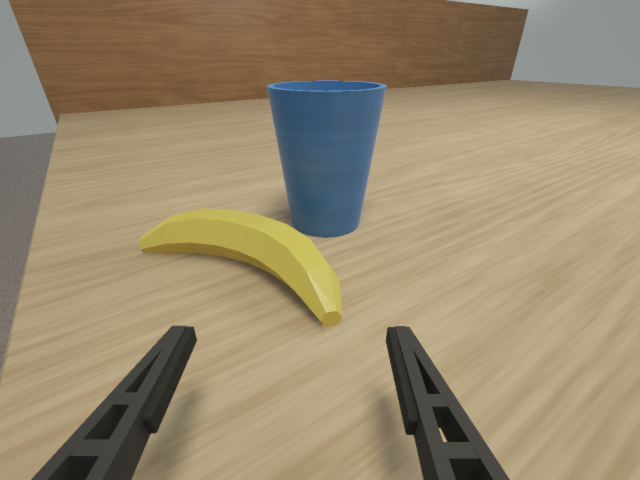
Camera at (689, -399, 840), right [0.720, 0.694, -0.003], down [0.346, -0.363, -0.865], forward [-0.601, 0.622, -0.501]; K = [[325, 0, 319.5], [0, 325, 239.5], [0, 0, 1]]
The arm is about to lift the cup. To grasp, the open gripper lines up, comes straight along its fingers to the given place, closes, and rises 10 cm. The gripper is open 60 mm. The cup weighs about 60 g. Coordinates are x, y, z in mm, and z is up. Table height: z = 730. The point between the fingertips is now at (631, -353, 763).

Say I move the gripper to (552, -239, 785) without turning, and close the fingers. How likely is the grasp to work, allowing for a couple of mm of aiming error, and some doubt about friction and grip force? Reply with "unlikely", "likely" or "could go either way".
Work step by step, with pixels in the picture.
Open fingertips: (292, 149) and (385, 149)
Their height above the table: 55 mm
Way in: a finger hits the cup at (289, 151).
Answer: unlikely

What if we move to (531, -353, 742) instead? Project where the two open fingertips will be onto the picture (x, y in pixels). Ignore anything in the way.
(111, 263) and (223, 263)

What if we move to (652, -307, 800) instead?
(343, 200) and (539, 200)
